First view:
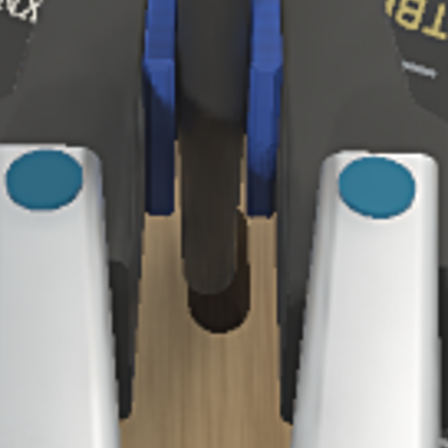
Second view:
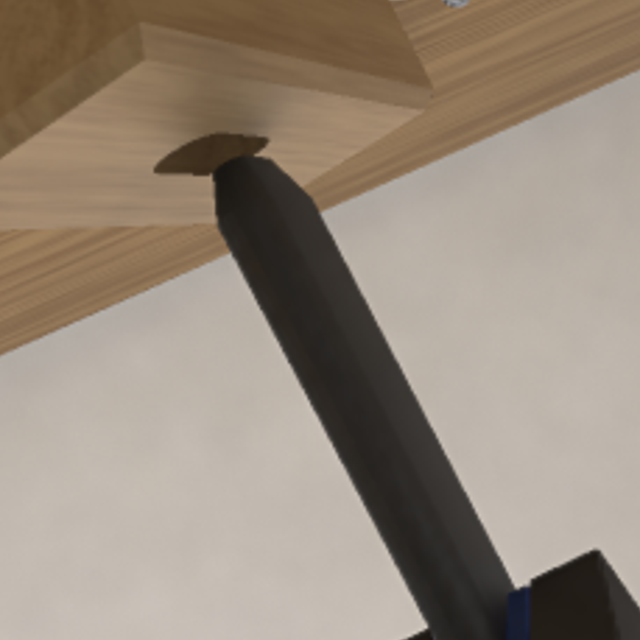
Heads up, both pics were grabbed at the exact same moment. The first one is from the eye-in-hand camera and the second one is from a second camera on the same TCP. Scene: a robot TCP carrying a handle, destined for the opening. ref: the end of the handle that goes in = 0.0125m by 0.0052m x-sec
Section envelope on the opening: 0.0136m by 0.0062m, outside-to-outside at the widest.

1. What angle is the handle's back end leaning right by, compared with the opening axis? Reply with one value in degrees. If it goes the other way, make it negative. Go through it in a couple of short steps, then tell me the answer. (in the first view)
Leading end at [209, 243]
50 mm back along its center line: [213, 42]
If it were straight, that would be at [213, 42]
The difference has a component of 0.0 px right
At about 13.6 px/mm, that's 0.0 / 13.6 = 0.0 mm
Its back end leans asin(0.0 / 50) = 0° that way
So: 0
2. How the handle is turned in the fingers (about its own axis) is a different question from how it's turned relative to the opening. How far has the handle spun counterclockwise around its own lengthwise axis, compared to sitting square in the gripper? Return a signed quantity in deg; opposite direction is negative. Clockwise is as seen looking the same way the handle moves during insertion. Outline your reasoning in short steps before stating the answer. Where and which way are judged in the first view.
Across its leading end, its midline runs from [193, 243] to [224, 243]
Square in the fingers, that would run from [193, 243] to [224, 243]
So it's rolled about 0°
So: 0
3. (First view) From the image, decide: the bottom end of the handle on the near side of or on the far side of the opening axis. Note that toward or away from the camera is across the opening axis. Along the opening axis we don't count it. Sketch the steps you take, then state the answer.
The first view: leading end at [209, 243], opening at [218, 265]
The second view: leading end at [242, 166], opening at [213, 155]
Let g be the gap along the axis, d the offset away from the first view's camera, and s the offset to the right in the first view
s ≈ -1.0 mm
In the first view it looks 2.1 mm out along the axis: 0.28 g + 0.96 d + 0.01 s = 2.1
In the second view it looks 1.7 mm out along the axis: 0.97 g + 0.23 d + 0.09 s = 1.7
Solving: g = 1.4 mm, d = 1.8 mm
So: Far side
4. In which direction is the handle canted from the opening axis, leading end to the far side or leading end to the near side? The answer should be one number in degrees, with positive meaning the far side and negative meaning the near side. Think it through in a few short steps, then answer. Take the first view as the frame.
If it were straight, the handle would be seen about 17° from end-on
It's seen about 17° from end-on
Its back end leans 17 - 17 = 0°
So: 0
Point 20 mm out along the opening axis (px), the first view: [221, 202]
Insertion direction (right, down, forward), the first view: [0.00, 0.51, 0.86]
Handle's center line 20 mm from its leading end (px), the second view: [360, 391]
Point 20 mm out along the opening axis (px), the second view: [333, 383]
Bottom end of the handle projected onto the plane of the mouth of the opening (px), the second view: [233, 149]
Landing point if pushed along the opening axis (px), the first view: [209, 247]
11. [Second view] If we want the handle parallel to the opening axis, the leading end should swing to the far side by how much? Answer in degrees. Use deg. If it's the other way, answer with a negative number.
0
